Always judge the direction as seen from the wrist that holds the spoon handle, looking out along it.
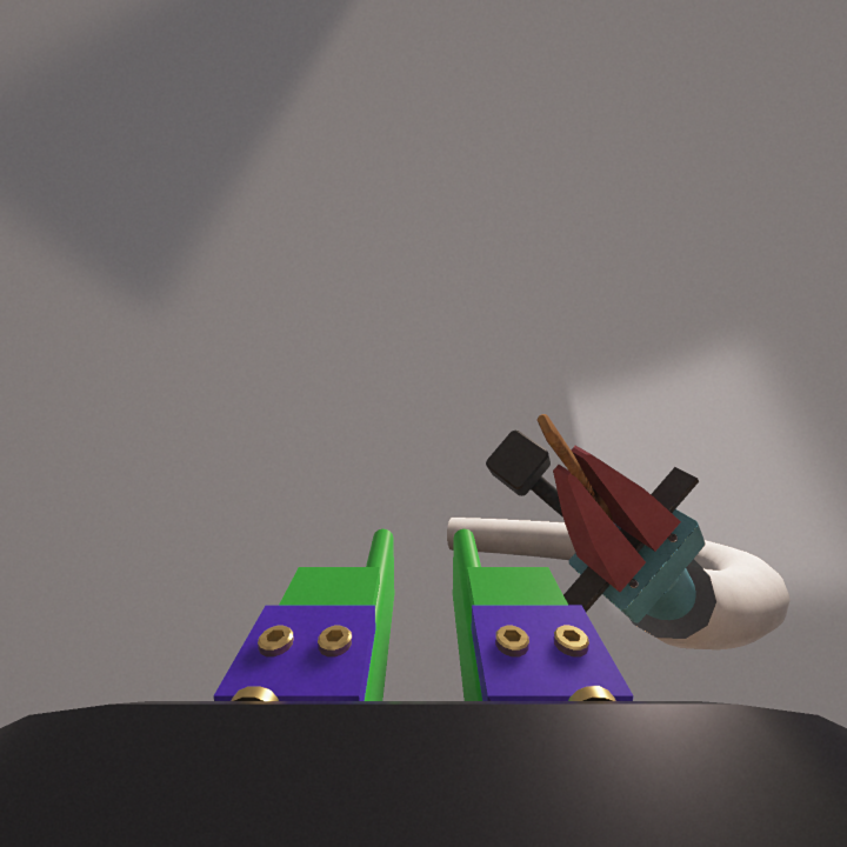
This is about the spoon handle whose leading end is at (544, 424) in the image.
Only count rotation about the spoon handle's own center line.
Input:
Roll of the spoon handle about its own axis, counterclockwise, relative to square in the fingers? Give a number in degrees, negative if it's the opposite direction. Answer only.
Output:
28
